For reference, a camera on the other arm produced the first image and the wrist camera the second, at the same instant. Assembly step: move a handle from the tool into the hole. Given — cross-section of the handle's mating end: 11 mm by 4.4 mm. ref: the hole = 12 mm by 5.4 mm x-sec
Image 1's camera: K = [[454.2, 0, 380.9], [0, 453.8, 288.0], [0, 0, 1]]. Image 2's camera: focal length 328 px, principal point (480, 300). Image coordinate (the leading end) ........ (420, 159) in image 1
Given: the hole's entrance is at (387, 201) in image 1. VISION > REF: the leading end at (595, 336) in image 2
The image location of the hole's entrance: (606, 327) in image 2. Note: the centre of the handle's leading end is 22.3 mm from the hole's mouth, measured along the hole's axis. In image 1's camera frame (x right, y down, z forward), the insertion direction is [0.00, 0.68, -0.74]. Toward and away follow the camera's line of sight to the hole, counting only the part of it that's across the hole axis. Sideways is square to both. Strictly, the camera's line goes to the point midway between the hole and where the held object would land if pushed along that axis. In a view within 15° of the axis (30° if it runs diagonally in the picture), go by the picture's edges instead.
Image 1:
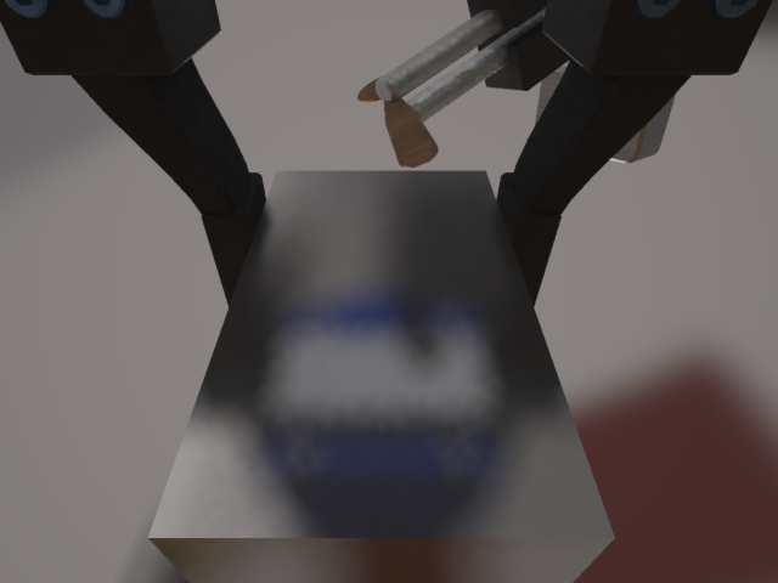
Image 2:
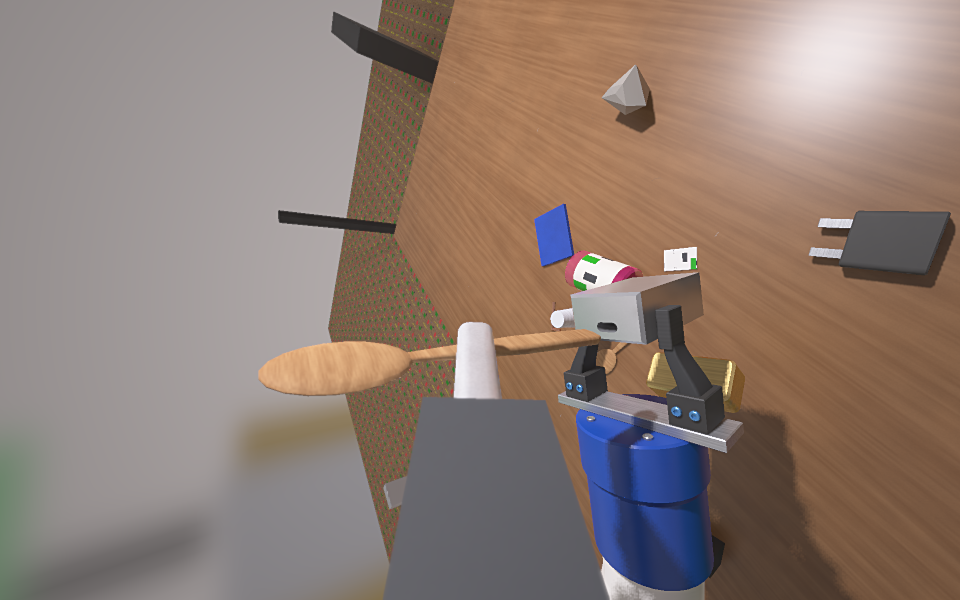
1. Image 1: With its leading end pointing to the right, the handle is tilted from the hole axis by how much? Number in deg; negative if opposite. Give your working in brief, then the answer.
Leading end at (420, 159)
50 mm back along its center line: (399, 116)
If it were straight, that would be at (411, 90)
The difference has a component of 13.4 px to the left
At about 2.94 px/mm, that's 13.4 / 2.94 = 4.6 mm
Its tail end leans asin(4.6 / 50) = 5° that way, so its leading end points to the right
Answer: 5
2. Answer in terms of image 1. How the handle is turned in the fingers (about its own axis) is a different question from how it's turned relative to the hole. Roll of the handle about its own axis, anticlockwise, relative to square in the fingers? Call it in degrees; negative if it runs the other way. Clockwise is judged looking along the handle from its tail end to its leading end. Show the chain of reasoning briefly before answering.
Across its leading end, its midline runs from (408, 164) to (432, 154)
Square in the fingers, that would run from (408, 164) to (432, 154)
So it's rolled about 0°
Answer: 0
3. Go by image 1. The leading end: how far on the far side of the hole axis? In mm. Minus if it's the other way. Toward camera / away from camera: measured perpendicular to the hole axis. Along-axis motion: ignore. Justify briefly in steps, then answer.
Image 1: leading end at (420, 159), hole at (387, 201)
Image 2: leading end at (595, 336), hole at (606, 327)
Let g be the gap along the axis, d the offset away from image 1's camera, and s the offset to the right in image 1
s ≈ 8.4 mm
In image 1 it looks 10.2 mm out along the axis: 0.52 g - 0.85 d + 0.07 s = 10.2
In image 2 it looks 1.7 mm across the axis (down is positive): -0.88 d + 0.47 s = 1.7
Solving: g = 22.7 mm, d = 2.6 mm
Answer: 2.6
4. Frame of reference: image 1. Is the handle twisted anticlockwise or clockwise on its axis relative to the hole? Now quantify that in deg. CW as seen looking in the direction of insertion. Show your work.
Across its leading end, its midline runs from (408, 164) to (432, 154)
Matched to the hole, that would run from (407, 160) to (433, 159)
So it's rolled about 21° clockwise
Answer: 21° clockwise
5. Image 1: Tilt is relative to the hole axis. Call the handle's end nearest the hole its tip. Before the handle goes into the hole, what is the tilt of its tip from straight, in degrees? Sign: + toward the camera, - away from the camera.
+9°
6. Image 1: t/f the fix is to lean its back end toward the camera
true
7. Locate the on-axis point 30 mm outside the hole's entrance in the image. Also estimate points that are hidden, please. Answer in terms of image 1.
(386, 140)
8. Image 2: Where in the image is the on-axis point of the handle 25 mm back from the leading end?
(556, 340)
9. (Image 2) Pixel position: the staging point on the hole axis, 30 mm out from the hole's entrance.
(571, 341)
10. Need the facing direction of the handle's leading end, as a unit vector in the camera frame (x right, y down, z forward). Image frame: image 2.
[0.85, -0.02, 0.52]
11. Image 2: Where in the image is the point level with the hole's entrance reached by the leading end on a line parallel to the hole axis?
(621, 325)
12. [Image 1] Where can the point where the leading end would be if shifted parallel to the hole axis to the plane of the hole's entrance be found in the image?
(427, 207)
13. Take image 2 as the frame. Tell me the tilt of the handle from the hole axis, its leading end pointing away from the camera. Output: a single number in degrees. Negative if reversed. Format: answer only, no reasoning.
0
